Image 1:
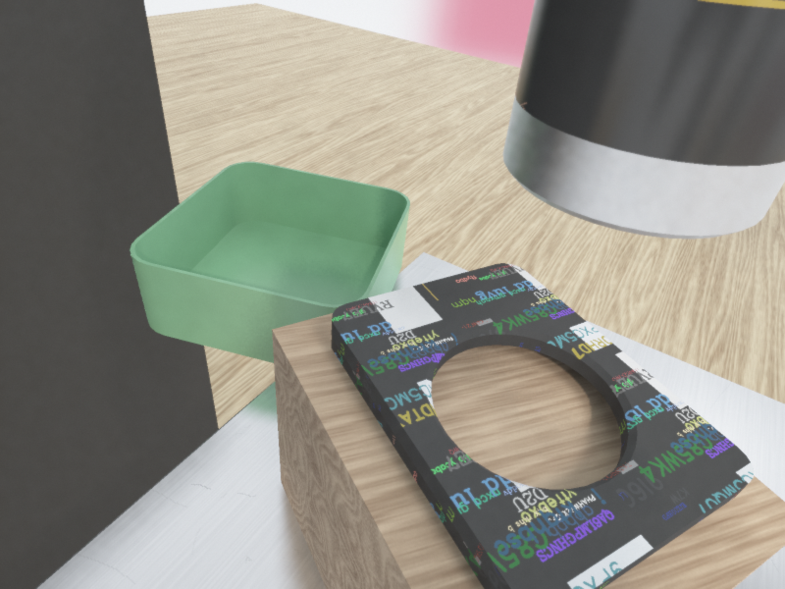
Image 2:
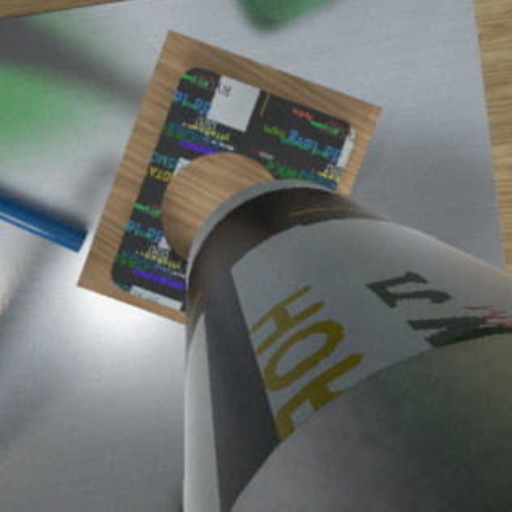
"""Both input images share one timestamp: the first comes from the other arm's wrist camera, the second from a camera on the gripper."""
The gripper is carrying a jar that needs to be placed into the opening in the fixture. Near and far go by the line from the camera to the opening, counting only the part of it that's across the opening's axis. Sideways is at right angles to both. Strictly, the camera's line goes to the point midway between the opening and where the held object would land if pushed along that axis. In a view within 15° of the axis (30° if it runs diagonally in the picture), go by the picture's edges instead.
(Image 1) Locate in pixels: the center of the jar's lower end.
(624, 178)
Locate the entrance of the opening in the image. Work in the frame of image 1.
(529, 396)
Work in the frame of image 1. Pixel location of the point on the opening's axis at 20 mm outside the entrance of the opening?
(546, 353)
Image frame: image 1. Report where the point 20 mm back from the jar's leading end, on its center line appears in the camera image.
(654, 98)
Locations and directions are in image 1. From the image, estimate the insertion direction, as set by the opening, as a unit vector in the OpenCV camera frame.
[-0.09, 0.78, 0.62]
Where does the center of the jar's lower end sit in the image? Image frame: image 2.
(284, 276)
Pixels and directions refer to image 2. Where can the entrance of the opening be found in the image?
(223, 216)
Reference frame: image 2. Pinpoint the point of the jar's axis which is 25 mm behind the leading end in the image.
(308, 314)
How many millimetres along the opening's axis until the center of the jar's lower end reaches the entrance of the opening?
74 mm
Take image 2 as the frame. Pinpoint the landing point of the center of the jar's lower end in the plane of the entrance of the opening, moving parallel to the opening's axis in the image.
(246, 214)
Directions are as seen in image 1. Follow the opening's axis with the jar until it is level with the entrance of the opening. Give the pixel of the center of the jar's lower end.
(542, 377)
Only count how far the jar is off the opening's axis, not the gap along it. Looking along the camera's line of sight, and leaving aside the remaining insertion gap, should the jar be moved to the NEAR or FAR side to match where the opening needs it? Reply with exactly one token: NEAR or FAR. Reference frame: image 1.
NEAR
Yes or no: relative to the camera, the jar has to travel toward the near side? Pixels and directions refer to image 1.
Yes
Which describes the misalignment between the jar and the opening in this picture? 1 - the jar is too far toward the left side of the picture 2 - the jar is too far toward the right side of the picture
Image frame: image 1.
2
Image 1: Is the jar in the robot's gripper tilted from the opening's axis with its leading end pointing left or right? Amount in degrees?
right, 2 degrees
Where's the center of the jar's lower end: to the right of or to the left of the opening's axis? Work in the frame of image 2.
right
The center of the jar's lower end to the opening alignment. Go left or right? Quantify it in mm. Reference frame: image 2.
left, 11 mm
